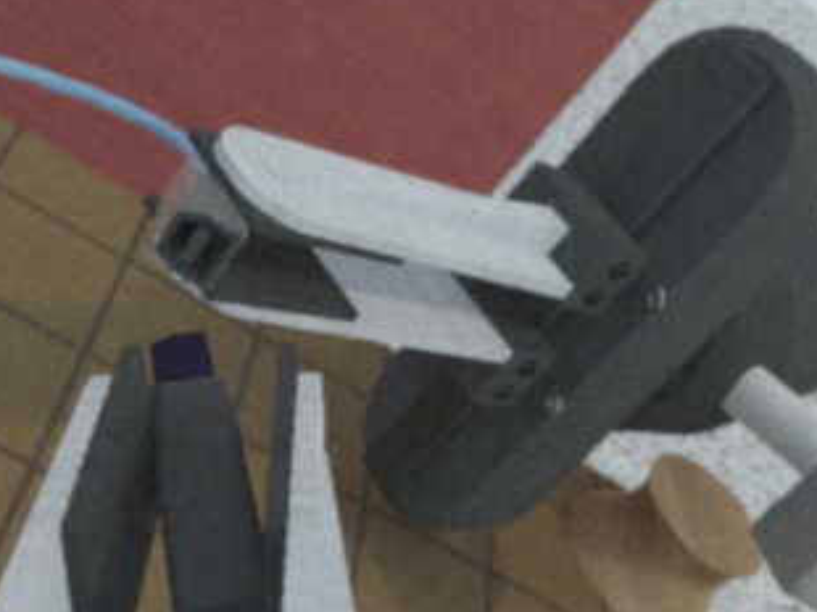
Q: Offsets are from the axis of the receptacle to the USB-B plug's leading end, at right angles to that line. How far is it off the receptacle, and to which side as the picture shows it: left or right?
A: 1 mm to the right

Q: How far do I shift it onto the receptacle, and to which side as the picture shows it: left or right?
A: 1 mm to the left

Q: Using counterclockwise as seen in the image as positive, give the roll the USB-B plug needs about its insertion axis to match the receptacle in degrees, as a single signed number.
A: -36

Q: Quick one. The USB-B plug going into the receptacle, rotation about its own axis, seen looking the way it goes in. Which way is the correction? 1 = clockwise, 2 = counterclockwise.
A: 1

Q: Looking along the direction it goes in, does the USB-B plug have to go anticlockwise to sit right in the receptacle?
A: No

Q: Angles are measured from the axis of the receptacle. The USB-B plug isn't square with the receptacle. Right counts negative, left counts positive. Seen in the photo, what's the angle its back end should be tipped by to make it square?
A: 12°

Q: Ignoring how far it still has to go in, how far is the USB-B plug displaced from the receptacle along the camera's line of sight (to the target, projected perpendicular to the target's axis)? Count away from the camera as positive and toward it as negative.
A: +1 mm

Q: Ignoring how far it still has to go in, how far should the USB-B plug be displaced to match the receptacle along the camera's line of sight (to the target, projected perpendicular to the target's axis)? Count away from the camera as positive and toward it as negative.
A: -1 mm
